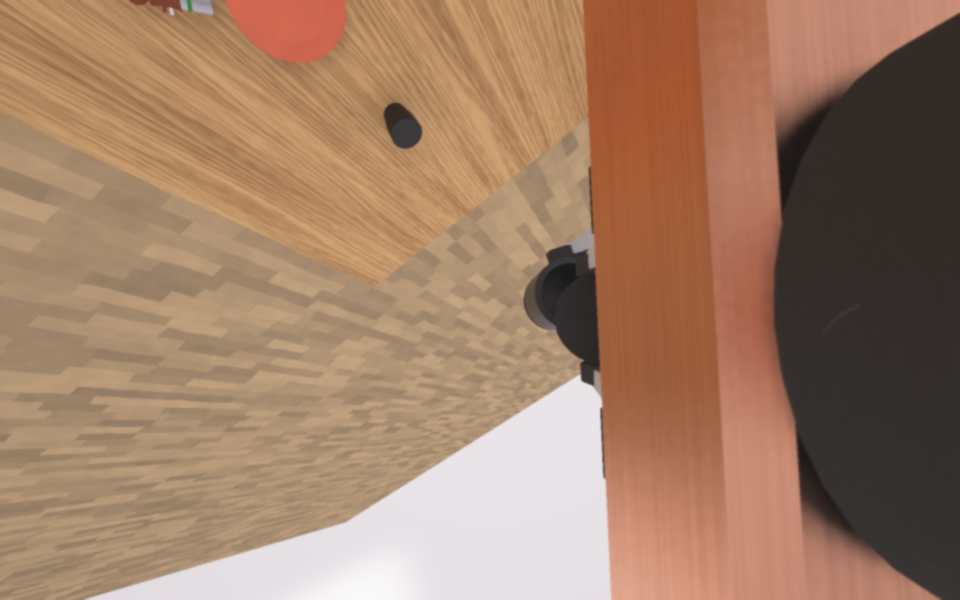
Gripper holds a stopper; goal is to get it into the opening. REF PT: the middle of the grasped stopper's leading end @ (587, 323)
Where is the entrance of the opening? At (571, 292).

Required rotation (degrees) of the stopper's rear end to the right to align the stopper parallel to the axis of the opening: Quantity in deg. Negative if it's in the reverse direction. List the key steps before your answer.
Leading end at (587, 323)
20 mm back along its center line: (594, 320)
If it were straight, that would be at (603, 322)
The difference has a component of 8.6 px to the left
At about 2.72 px/mm, that's 8.6 / 2.72 = 3.2 mm
Its rear end leans asin(3.2 / 20) = 9° that way, so its leading end points to the right
Answer: 9
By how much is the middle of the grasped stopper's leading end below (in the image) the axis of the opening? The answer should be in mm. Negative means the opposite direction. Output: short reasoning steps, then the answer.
Leading end at (587, 323), opening at (571, 292)
Gap along the axis ≈ 23.4 mm
Pushed straight in, it lands at (573, 325)
Its miss has a component of 32.3 px toward the bottom of the picture
Scale that way ≈ 2.08 px/mm
Offset = 32.3 / 2.08 = 15.5 mm
Answer: 15.5
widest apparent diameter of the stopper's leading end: 56 px
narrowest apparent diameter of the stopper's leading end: 54 px
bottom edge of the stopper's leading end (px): (588, 350)
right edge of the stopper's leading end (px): (615, 323)
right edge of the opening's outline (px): (601, 292)
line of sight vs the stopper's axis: 8°
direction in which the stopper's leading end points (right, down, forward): [0.13, 0.10, 0.99]
